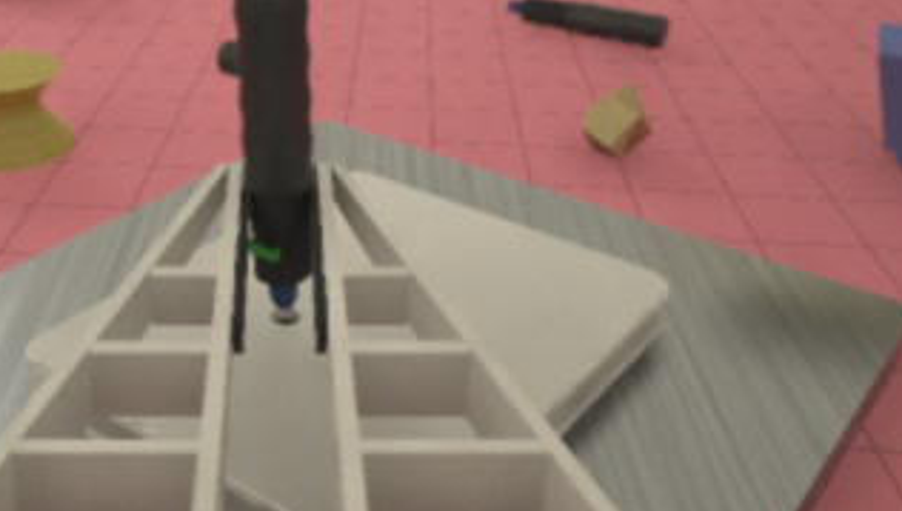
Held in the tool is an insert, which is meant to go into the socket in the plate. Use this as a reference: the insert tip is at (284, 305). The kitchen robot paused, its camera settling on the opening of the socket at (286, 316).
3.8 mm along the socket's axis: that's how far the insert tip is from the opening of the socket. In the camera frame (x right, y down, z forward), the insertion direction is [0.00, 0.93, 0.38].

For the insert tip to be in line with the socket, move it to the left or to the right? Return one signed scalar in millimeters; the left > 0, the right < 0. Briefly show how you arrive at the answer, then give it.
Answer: Tip at (284, 305), socket at (286, 316)
Gap along the axis ≈ 3.8 mm
Pushed straight in, it lands at (284, 329)
Its miss has a component of 1.6 px to the left
Scale that way ≈ 7.31 px/mm
Offset = 1.6 / 7.31 = 0.2 mm
So: -0.2
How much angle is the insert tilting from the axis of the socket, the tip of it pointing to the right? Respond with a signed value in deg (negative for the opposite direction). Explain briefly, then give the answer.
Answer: Tip at (284, 305)
30 mm back along its center line: (275, 97)
If it were straight, that would be at (284, 97)
The difference has a component of 9.8 px to the left
At about 8.04 px/mm, that's 9.8 / 8.04 = 1.2 mm
Its top leans asin(1.2 / 30) = 2° that way, so its tip points to the right
So: 2
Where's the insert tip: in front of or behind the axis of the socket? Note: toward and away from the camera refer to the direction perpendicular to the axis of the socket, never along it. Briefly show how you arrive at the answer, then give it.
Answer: Tip at (284, 305), socket at (286, 316)
Gap along the axis ≈ 3.8 mm
Pushed straight in, it lands at (284, 329)
Its miss has a component of 12.5 px toward the viewer
Scale that way ≈ 4.04 px/mm
Offset = 12.5 / 4.04 = 3.1 mm
So: in front
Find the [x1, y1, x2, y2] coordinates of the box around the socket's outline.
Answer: [270, 308, 301, 325]
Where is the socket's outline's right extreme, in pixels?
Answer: (301, 316)
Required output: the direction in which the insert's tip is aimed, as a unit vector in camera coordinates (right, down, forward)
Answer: [0.04, 0.93, 0.37]
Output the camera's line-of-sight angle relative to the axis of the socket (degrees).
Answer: 57 degrees
